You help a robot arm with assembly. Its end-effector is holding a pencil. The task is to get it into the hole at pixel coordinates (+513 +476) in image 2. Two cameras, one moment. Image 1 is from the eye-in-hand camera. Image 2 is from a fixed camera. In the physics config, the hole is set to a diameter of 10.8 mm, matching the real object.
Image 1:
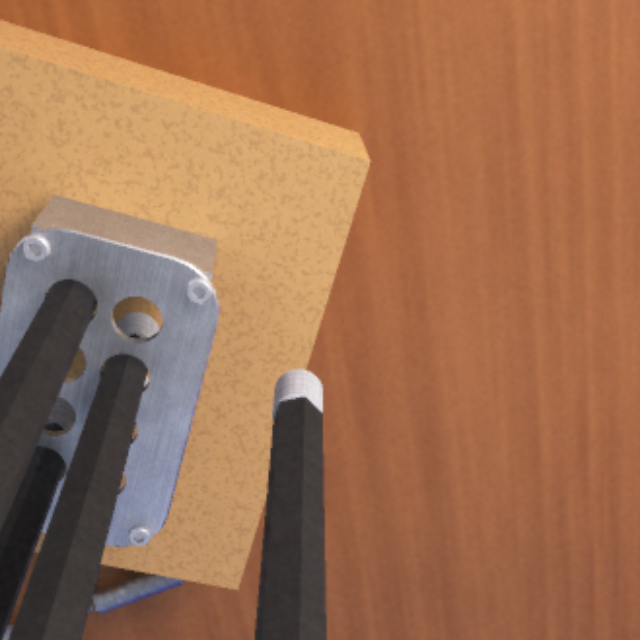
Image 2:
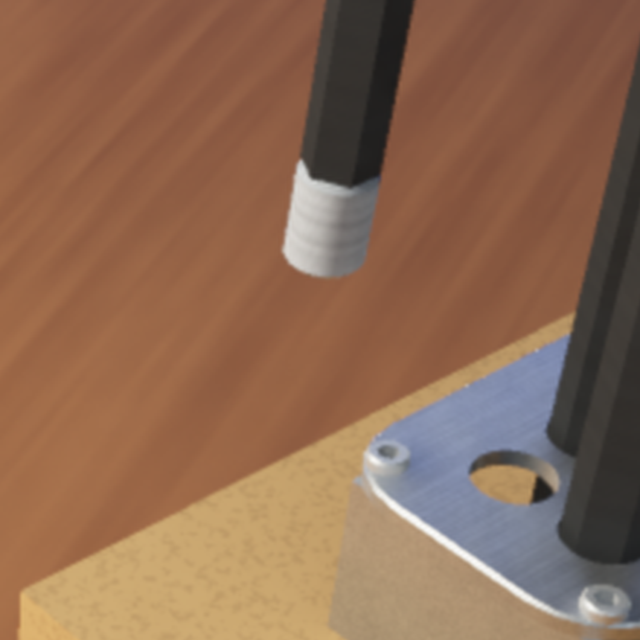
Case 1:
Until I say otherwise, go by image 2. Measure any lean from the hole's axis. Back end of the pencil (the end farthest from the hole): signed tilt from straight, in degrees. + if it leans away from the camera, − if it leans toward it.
-2°
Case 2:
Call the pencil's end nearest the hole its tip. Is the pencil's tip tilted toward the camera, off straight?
No.
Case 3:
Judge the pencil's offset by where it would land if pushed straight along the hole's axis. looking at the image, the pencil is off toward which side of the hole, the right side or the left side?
the left side
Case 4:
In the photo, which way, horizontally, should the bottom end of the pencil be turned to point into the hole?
Right
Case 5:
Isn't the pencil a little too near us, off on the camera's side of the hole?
No
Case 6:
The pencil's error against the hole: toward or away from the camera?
Away
